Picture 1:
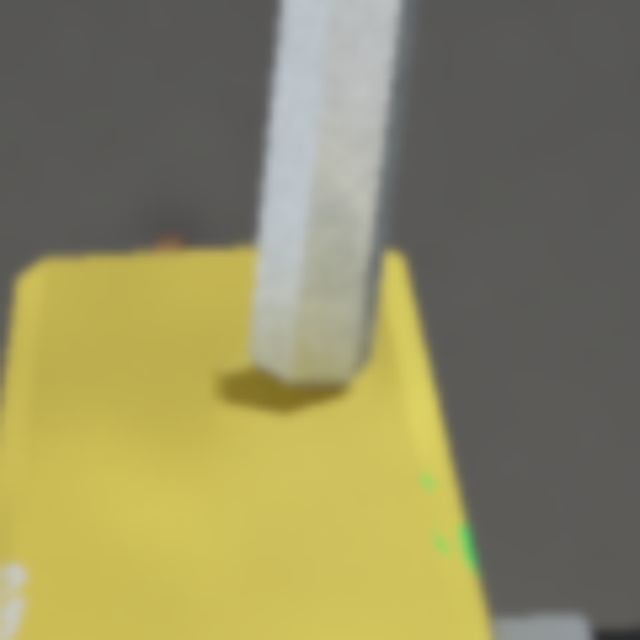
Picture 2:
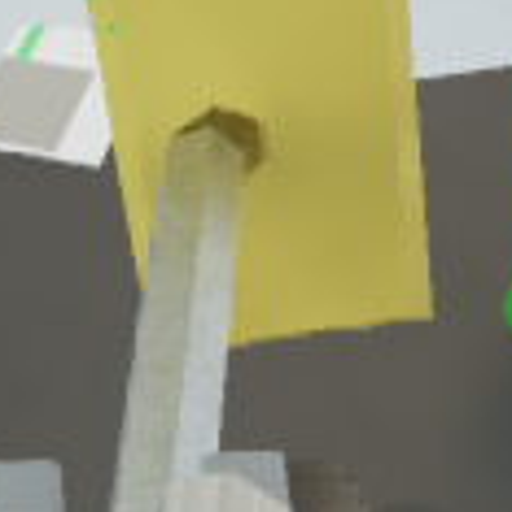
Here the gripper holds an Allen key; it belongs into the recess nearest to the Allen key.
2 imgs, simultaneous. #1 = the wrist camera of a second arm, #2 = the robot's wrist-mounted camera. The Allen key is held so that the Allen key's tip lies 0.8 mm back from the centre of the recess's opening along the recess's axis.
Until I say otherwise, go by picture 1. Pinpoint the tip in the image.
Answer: (309, 366)
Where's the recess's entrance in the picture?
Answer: (282, 379)
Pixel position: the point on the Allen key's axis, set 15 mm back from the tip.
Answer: (335, 139)
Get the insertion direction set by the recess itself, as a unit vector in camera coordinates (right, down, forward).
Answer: [0.06, 0.86, 0.50]
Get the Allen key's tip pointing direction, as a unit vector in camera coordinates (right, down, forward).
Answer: [-0.07, 0.87, 0.48]
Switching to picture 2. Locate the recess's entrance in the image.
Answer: (220, 151)
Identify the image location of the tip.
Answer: (202, 159)
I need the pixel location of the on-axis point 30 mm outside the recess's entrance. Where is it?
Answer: (245, 339)
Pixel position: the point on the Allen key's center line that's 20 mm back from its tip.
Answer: (187, 288)
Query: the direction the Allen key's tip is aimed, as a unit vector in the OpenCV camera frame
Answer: [0.14, -0.66, 0.74]
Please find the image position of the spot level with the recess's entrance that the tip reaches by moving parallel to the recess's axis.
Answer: (202, 155)
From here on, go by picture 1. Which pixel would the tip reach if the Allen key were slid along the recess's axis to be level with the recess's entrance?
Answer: (309, 378)
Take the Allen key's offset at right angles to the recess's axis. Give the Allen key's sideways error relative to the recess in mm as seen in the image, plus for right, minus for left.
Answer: +1.8 mm
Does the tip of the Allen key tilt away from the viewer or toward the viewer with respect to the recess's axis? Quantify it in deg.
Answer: toward, 2 deg
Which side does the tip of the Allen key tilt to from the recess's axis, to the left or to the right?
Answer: left
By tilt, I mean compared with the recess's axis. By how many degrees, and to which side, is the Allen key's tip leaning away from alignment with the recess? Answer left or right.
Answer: 7 degrees, left
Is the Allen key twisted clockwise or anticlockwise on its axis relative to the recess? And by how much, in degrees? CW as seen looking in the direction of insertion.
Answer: clockwise, 22 deg
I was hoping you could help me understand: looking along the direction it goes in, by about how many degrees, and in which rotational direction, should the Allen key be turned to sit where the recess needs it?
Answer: 22° counterclockwise
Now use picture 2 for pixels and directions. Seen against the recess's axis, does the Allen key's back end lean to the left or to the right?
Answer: left
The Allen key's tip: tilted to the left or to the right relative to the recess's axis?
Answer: right
